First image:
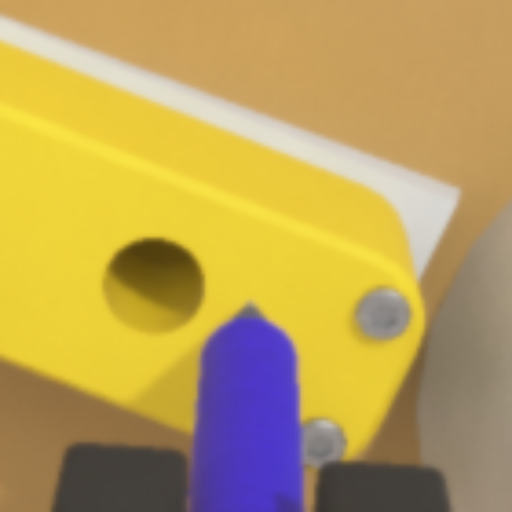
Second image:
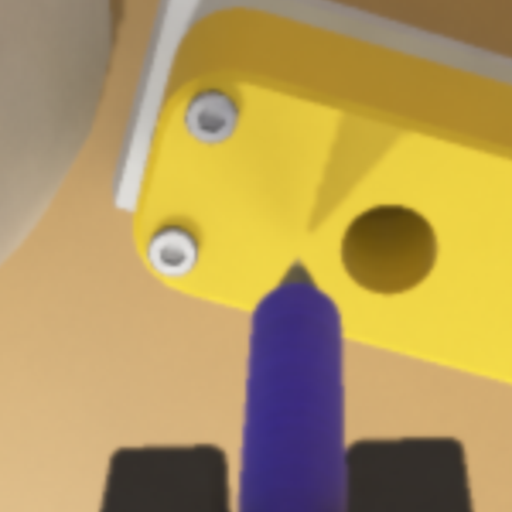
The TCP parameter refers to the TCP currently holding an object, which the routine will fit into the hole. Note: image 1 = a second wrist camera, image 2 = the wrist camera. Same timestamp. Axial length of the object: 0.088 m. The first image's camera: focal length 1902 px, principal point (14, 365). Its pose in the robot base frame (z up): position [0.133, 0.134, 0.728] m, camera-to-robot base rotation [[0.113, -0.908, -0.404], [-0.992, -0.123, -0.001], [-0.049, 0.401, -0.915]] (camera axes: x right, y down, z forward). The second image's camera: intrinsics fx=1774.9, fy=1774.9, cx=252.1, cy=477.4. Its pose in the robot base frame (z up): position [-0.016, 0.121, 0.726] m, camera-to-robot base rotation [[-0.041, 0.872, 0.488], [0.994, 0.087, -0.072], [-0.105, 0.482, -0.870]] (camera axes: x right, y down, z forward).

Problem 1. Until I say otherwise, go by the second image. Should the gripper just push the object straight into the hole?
Not yet. Move the object 10 mm right. Then push it straight in.
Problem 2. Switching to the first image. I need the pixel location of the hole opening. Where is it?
(153, 286)
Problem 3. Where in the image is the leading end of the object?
(249, 304)
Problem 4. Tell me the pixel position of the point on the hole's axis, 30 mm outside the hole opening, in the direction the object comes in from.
(137, 393)
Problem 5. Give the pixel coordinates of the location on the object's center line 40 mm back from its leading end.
(246, 462)
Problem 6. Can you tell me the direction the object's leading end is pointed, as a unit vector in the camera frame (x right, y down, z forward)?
[0.12, -0.37, 0.92]
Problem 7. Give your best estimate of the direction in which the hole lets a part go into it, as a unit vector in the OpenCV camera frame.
[0.12, -0.37, 0.92]
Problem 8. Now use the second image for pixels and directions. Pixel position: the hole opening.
(389, 250)
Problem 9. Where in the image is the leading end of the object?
(297, 261)
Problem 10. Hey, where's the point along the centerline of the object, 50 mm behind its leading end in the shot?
(292, 486)
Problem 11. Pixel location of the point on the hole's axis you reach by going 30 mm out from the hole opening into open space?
(399, 368)
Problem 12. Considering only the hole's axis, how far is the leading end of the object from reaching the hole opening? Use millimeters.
3 mm
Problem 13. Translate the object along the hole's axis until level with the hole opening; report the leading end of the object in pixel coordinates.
(298, 251)
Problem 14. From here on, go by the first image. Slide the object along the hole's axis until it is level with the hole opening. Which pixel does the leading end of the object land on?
(250, 294)
